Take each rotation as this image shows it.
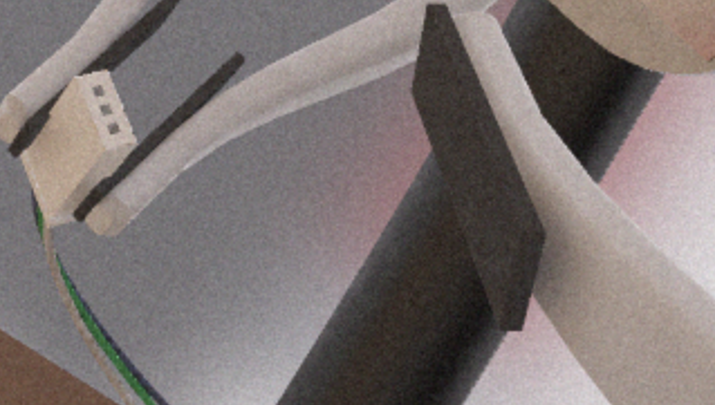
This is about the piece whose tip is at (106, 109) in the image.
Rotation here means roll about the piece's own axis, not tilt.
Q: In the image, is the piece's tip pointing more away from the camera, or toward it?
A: Toward

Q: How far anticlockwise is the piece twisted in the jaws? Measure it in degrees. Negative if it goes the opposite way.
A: -26
